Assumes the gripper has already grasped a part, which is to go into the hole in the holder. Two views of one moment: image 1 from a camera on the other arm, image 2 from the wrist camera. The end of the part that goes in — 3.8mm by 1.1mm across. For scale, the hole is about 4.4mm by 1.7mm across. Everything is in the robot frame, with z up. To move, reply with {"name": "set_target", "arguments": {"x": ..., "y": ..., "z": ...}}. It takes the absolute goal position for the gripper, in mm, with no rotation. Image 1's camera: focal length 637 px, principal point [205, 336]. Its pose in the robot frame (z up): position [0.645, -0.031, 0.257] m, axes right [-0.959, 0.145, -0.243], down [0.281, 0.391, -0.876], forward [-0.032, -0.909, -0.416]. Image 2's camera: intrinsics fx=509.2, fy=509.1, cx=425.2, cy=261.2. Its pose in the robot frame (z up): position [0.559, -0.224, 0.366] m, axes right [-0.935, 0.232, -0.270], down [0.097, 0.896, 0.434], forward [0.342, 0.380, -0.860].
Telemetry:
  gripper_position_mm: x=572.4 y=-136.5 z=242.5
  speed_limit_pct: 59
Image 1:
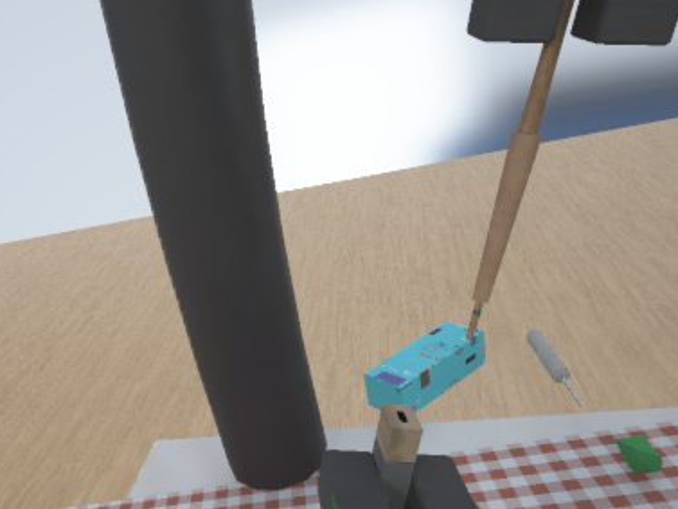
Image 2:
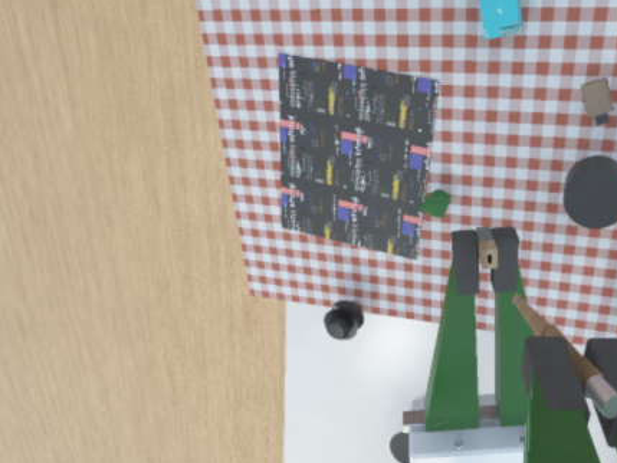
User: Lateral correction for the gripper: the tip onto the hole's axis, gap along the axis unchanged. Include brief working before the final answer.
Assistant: Now at x=572.4 y=-136.5 z=242.5
Move by x=5.3 y=-7.2 z=2.1
x: 572.4 + 5.3 = 577.7
y: -136.5 - 7.2 = -143.7
z: 242.5 + 2.1 = 244.6
Answer: {"name": "set_target", "arguments": {"x": 577.7, "y": -143.7, "z": 244.6}}
